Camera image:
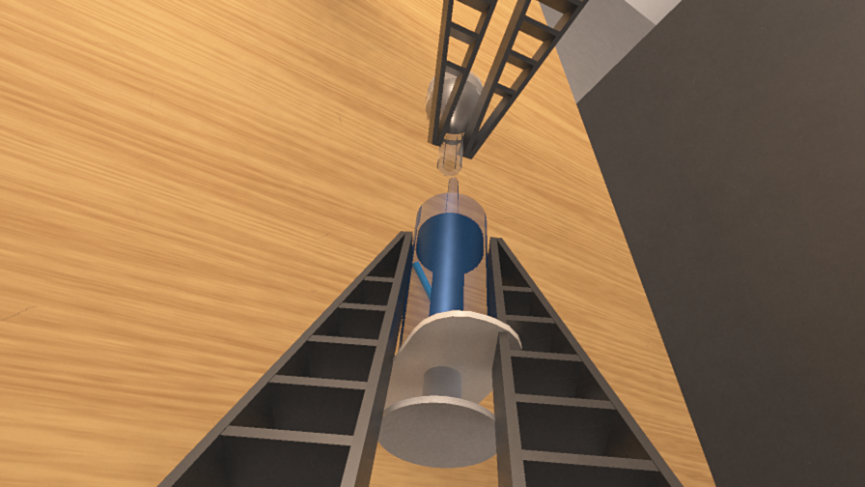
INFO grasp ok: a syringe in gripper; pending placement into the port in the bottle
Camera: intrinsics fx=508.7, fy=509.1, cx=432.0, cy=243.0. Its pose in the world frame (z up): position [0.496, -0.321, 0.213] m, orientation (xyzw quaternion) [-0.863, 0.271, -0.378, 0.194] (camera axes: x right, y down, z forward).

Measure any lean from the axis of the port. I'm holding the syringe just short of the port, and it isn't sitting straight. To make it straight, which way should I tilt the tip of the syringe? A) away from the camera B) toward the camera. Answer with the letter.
A

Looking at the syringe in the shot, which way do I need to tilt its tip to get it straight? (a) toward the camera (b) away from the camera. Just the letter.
b

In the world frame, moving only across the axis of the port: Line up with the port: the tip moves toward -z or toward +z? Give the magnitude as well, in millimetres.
+z, 2.1 mm

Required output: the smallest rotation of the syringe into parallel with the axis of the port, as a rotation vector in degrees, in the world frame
[-1, 1, -1]

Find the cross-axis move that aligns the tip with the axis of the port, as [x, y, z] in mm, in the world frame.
[-1.7, 3.1, 2.1]

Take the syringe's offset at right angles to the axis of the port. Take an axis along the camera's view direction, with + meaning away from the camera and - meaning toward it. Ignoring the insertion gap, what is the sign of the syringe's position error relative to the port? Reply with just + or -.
+

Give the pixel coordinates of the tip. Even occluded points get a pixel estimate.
[453, 181]

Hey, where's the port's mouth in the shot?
[449, 166]

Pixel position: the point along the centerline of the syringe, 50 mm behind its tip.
[448, 280]

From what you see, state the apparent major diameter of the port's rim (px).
13 px

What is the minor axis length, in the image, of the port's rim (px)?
11 px

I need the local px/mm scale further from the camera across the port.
2.4

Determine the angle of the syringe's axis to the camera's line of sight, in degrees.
34°

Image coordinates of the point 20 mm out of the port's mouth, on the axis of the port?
[446, 197]

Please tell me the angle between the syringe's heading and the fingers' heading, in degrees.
14°

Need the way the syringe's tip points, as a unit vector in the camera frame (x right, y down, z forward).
[0.06, -0.65, 0.75]

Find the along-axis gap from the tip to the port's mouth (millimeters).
4.0 mm

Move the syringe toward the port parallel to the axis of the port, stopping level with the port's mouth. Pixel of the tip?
[453, 175]

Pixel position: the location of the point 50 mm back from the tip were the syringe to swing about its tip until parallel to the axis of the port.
[446, 276]
